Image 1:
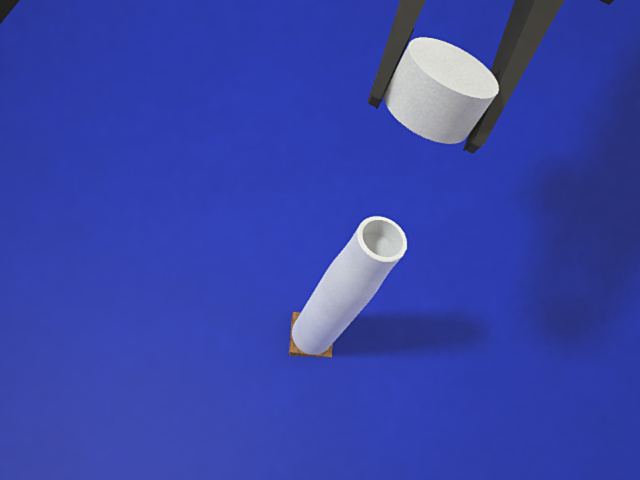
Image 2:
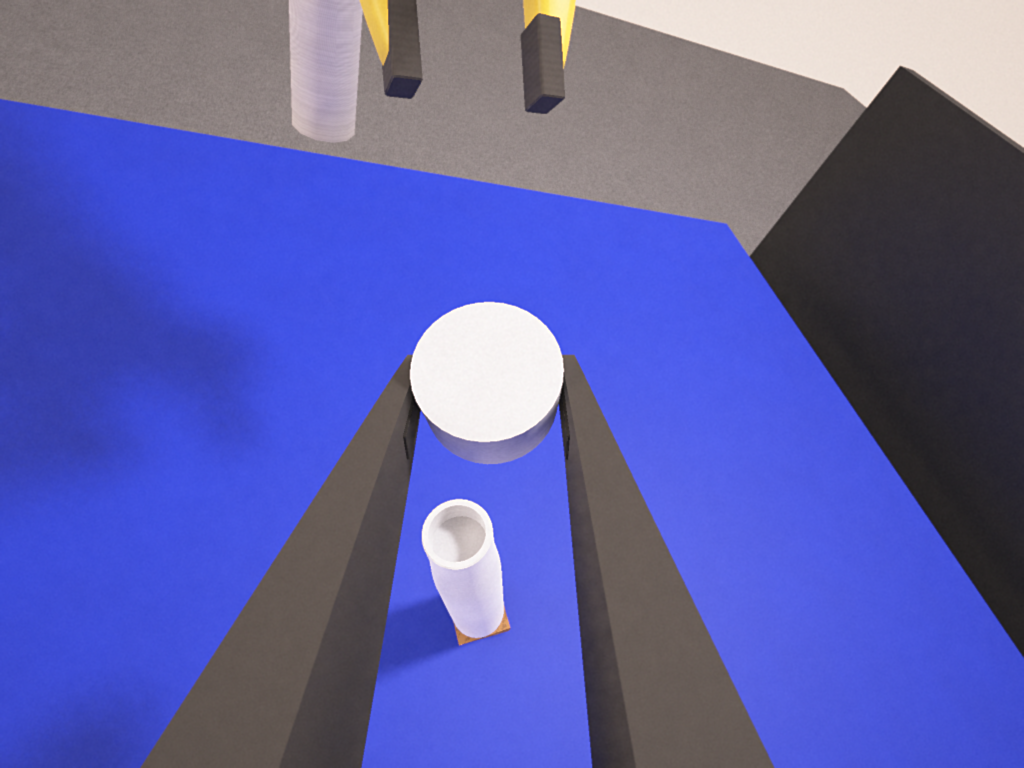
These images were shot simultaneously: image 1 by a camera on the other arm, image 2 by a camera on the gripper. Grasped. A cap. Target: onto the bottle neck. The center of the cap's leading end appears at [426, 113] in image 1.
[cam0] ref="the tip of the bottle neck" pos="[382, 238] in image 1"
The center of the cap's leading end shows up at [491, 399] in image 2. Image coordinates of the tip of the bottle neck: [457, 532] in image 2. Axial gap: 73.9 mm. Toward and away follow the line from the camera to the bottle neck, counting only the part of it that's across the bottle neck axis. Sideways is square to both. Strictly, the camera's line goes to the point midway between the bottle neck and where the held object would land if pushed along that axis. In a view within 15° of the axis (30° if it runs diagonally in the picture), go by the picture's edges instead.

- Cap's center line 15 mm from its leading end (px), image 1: [451, 70]
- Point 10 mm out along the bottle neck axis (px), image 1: [391, 226]
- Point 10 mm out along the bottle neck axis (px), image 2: [454, 522]
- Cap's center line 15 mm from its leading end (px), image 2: [487, 371]
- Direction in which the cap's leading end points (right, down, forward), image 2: [0.02, 0.39, 0.92]
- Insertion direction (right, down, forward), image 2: [0.00, 0.56, 0.83]
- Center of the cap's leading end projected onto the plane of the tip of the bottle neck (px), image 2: [498, 517]
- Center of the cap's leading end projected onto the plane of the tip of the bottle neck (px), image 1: [351, 234]

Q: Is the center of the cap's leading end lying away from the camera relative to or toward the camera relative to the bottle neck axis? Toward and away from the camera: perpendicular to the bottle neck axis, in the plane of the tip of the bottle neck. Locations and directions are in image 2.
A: Away

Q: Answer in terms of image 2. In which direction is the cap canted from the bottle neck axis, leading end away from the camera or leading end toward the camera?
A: Away

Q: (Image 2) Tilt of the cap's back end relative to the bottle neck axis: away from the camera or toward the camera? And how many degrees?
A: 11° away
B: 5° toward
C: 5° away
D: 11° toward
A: D

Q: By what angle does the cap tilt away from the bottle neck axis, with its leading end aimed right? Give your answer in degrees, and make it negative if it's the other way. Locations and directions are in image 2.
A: 3

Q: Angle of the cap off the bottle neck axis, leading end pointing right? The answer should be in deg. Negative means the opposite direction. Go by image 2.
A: 3

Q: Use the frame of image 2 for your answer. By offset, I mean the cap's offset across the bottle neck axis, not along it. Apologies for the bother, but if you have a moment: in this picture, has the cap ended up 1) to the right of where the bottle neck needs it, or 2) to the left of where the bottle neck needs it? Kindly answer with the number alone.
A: 1

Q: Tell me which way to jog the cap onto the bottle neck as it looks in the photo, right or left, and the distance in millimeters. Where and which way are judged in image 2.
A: Left, 14.4 millimeters

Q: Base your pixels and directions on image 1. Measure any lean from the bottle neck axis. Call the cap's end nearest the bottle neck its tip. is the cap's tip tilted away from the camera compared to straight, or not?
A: no

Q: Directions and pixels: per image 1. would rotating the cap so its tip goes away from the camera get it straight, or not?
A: yes
